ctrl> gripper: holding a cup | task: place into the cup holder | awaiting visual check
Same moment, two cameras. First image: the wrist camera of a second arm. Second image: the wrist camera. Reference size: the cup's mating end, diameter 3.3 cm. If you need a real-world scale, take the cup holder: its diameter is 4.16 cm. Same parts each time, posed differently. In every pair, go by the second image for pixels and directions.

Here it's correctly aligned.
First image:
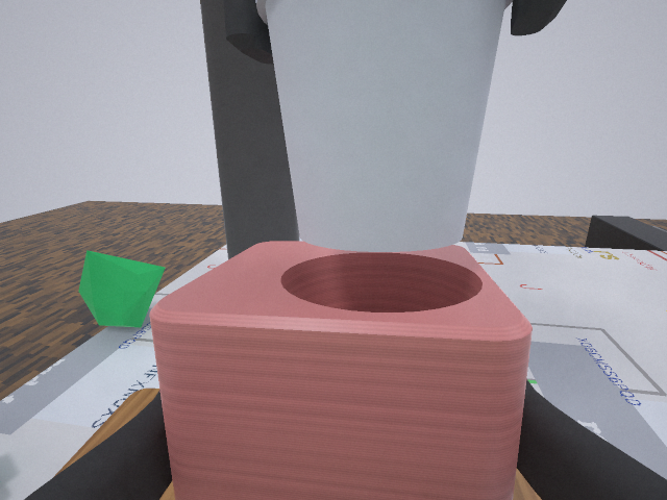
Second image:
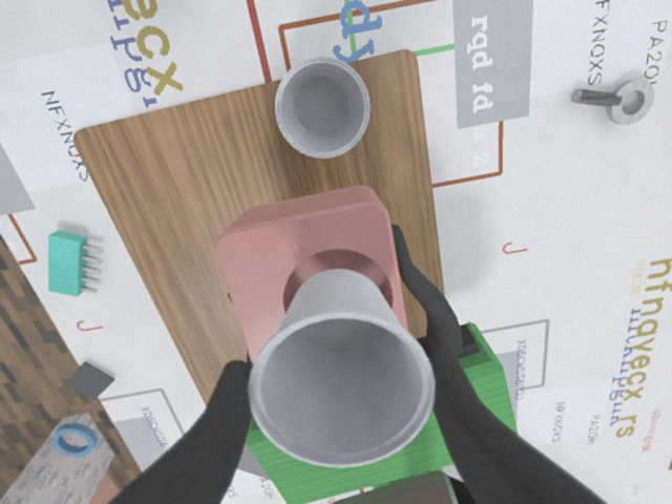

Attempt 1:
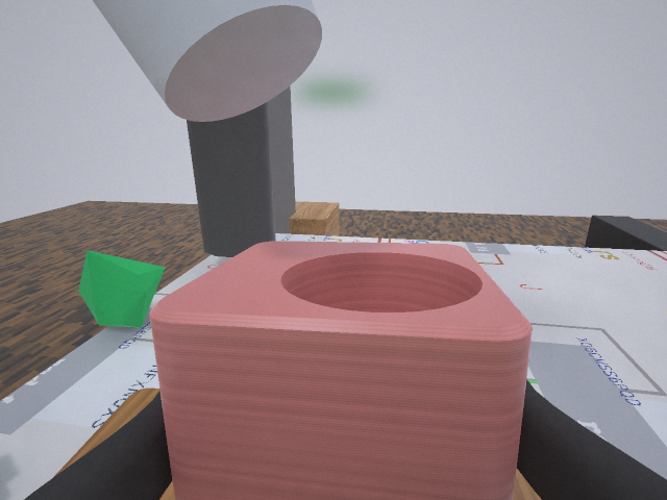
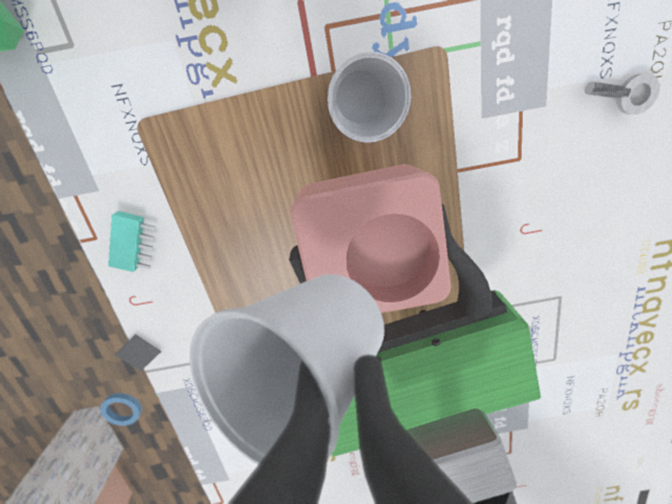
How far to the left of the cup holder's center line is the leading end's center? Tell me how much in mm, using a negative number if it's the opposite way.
25.7
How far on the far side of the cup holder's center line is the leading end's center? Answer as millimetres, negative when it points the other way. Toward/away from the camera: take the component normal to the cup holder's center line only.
1.0
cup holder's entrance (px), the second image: [392, 259]
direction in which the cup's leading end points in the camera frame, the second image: [0.48, -0.28, 0.83]
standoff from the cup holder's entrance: 40.8 mm

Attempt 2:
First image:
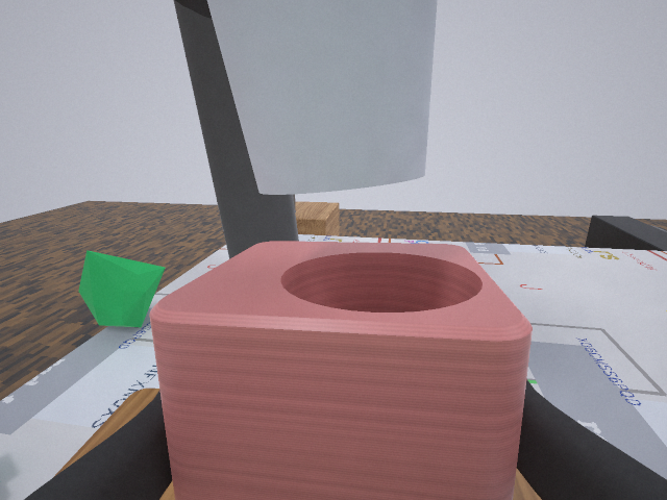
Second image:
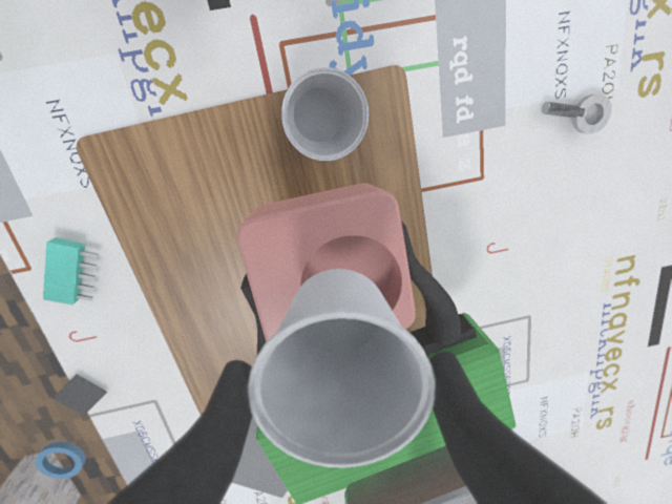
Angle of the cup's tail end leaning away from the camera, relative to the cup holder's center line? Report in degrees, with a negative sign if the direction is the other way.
2
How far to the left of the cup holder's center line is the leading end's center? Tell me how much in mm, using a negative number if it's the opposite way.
7.7
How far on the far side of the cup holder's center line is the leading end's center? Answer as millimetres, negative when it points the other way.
0.7
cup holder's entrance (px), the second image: [351, 285]
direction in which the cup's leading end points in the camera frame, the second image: [-0.01, -0.31, 0.95]
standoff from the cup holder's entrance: 19.6 mm

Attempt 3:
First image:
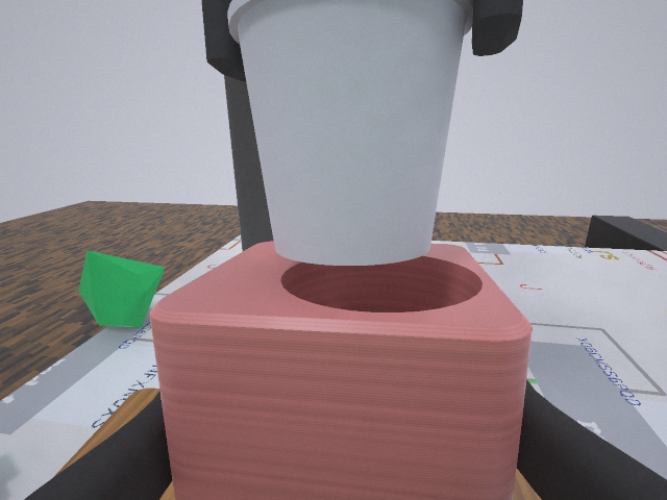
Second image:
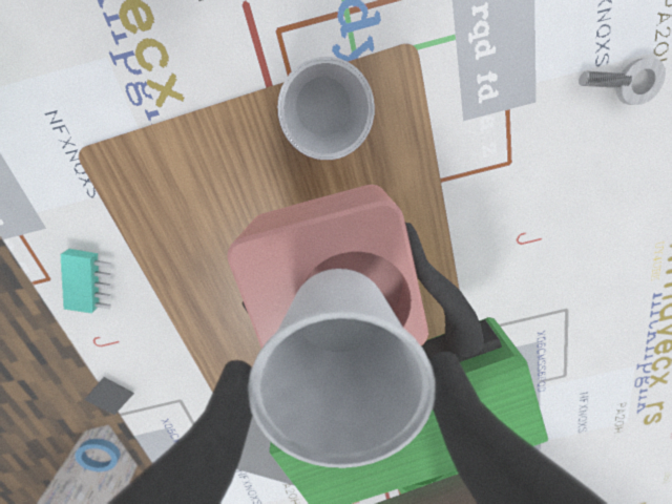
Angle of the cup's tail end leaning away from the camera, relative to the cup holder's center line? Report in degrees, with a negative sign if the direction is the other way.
0
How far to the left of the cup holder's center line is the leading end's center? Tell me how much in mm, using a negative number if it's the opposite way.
6.1
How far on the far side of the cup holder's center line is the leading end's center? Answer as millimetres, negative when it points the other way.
-0.6
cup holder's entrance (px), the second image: [355, 304]
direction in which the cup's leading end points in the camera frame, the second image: [-0.01, -0.31, 0.95]
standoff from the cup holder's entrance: 5.9 mm

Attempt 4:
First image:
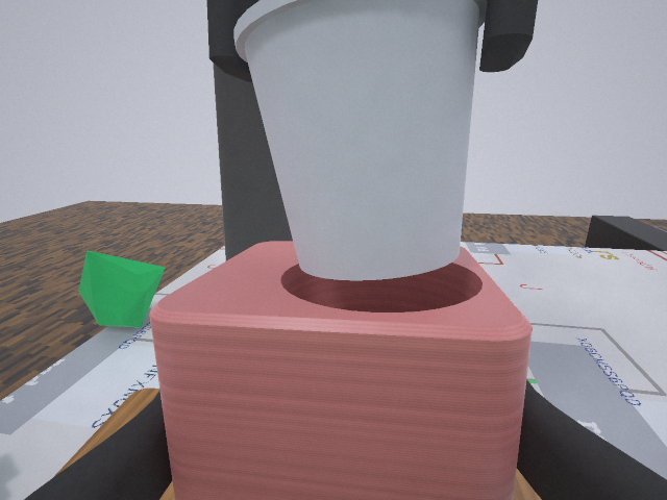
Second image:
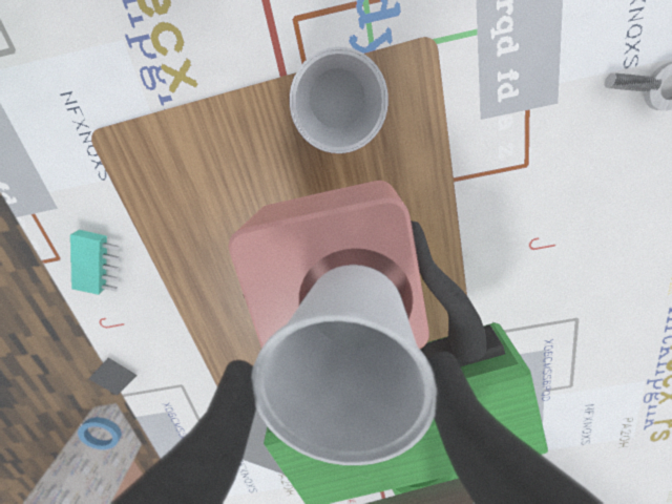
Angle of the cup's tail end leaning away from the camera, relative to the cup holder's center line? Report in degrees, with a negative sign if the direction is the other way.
2
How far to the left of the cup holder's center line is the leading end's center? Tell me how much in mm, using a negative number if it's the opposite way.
0.3
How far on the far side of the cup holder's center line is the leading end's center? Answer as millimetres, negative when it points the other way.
0.1
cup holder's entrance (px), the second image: [355, 302]
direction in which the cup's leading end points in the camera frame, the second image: [0.12, -0.35, 0.93]
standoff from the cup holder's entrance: 4.3 mm
